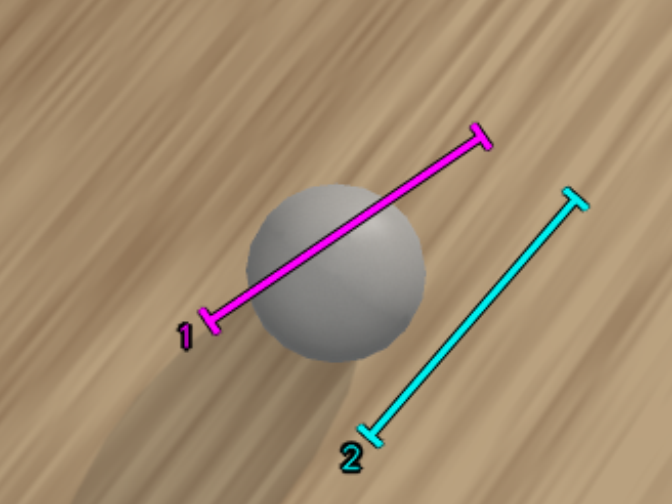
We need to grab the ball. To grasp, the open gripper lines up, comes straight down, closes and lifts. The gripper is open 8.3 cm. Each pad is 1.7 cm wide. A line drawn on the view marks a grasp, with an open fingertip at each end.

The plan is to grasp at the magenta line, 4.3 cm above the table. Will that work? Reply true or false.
false
